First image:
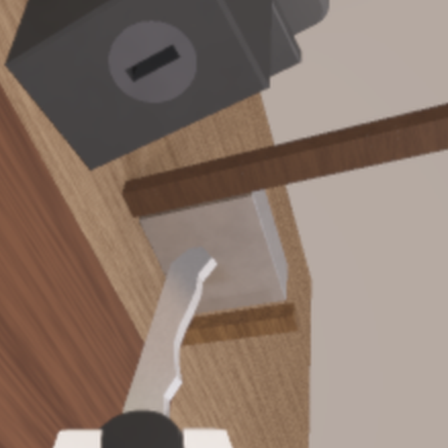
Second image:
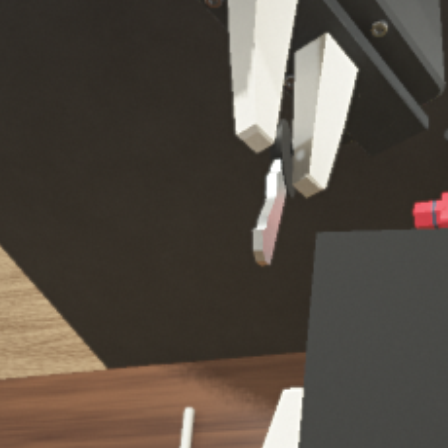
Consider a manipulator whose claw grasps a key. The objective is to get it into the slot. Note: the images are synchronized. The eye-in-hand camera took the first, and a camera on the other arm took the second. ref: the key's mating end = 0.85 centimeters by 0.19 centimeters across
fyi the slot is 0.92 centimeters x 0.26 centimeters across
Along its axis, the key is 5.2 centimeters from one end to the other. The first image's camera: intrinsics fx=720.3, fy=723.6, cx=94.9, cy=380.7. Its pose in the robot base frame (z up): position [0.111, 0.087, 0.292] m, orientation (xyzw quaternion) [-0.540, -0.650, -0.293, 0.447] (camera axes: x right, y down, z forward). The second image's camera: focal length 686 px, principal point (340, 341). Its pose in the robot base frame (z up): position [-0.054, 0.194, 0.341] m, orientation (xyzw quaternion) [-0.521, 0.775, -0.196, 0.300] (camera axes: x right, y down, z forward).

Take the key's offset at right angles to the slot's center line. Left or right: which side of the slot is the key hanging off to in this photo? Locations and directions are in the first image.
right
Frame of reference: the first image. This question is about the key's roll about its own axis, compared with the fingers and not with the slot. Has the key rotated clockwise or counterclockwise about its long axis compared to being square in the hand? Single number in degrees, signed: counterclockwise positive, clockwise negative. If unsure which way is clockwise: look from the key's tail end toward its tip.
31
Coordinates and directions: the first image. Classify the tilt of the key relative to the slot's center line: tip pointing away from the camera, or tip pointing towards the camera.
Towards
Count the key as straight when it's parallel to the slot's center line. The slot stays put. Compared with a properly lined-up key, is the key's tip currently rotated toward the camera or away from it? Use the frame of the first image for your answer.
The tip is rotated 7° toward the camera.
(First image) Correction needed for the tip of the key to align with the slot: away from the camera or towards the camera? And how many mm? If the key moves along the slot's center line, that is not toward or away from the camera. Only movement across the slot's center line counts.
26 mm towards
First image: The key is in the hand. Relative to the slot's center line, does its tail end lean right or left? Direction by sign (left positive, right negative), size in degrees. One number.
9
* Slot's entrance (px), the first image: (152, 63)
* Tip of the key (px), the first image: (197, 250)
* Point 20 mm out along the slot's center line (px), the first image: (138, 142)
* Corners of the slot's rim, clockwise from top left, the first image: (124, 69), (172, 43), (180, 57), (133, 82)
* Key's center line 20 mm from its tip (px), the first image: (169, 342)
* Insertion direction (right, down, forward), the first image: [0.15, -0.83, 0.54]
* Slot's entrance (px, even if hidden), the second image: (403, 288)
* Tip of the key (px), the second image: (259, 255)
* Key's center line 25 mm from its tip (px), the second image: (274, 195)
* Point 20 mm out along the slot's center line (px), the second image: (401, 212)
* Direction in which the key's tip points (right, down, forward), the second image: [-0.05, 0.65, -0.76]
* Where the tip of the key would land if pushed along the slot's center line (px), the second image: (250, 313)
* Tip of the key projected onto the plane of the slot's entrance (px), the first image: (202, 194)
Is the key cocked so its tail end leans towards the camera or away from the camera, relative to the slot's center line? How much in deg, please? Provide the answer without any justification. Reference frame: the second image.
12° away
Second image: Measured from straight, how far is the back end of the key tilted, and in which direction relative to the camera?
12°, away from the camera
